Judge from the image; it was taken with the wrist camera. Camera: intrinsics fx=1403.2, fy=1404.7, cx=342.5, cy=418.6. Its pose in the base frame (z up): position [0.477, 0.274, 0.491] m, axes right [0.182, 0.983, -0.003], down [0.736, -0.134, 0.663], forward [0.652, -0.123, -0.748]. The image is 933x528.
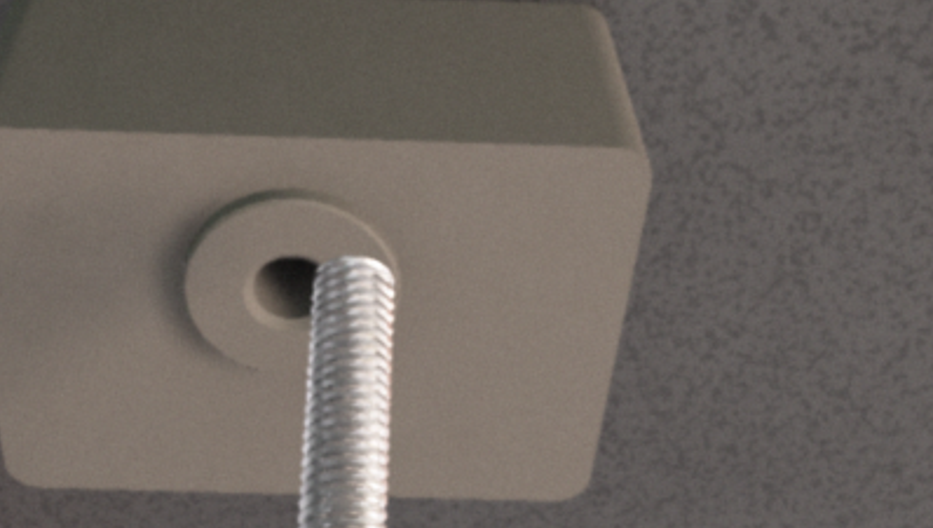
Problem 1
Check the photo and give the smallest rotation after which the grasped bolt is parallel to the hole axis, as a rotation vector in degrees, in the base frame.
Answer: [-6, -18, 0]

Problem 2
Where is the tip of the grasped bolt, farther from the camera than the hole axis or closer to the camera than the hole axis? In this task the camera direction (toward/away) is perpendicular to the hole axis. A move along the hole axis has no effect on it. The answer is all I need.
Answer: closer

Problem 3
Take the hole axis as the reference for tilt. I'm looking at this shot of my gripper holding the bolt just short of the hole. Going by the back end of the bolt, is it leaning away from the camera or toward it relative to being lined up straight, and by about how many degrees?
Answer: Away from the camera, 19°

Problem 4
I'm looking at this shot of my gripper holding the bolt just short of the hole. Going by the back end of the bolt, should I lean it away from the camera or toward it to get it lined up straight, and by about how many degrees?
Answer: Toward the camera, 19°

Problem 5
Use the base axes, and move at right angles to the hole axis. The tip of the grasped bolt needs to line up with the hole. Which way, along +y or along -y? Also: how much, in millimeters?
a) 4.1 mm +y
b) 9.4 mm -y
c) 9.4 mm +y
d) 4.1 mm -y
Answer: b

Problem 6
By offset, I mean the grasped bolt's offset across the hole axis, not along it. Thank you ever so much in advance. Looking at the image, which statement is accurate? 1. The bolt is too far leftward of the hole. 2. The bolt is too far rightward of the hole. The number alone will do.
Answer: 2

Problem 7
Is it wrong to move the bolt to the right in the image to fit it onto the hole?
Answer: Yes
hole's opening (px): (291, 293)
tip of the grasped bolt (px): (354, 276)
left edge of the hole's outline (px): (252, 292)
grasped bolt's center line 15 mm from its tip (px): (347, 408)
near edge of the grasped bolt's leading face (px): (355, 254)
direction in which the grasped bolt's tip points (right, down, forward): [0.04, -0.87, 0.49]
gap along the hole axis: 15.3 mm
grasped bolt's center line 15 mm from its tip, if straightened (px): (354, 373)
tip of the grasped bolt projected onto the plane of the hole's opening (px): (353, 192)
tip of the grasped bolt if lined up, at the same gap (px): (286, 380)
